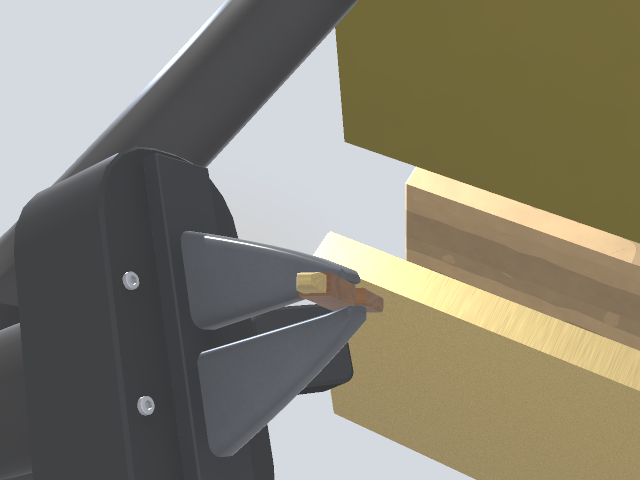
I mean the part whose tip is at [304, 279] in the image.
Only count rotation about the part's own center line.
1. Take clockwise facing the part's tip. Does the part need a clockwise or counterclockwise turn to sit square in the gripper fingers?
counterclockwise

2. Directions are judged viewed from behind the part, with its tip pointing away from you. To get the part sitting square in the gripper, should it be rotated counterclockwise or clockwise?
clockwise
